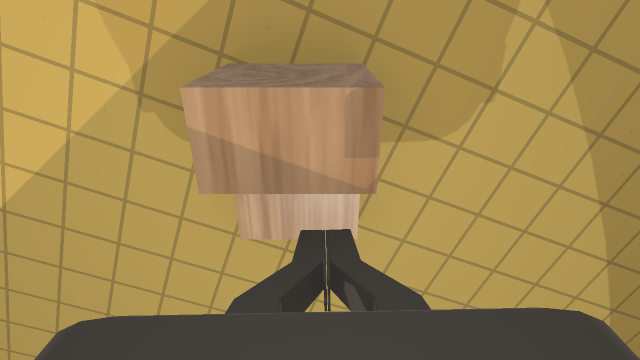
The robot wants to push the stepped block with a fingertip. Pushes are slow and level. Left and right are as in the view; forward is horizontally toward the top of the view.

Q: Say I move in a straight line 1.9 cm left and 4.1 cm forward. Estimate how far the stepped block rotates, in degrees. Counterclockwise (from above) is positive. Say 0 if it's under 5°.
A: 0

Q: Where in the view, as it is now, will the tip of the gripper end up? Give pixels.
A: (270, 141)

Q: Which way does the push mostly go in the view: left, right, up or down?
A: up

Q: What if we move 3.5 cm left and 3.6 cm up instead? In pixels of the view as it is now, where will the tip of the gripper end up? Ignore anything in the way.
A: (205, 320)
